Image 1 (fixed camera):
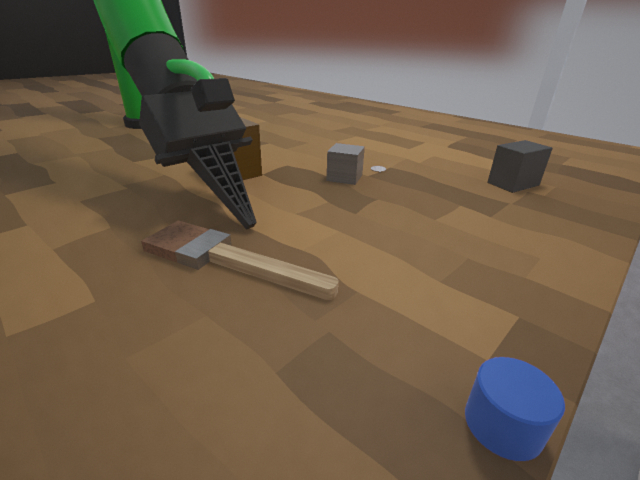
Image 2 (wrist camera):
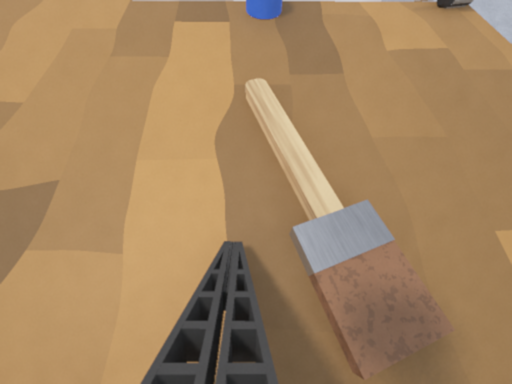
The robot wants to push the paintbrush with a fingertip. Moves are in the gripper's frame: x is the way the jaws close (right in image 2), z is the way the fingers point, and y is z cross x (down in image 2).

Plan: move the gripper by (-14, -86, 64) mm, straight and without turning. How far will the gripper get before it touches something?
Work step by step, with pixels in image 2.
Path of the gripper's tip: (233, 249) to (218, 85)
Height above the table: 7 mm to 33 mm
Nothing is in the way.
Answer: All the way

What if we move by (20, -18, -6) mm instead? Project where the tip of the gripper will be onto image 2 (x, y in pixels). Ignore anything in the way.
(271, 227)
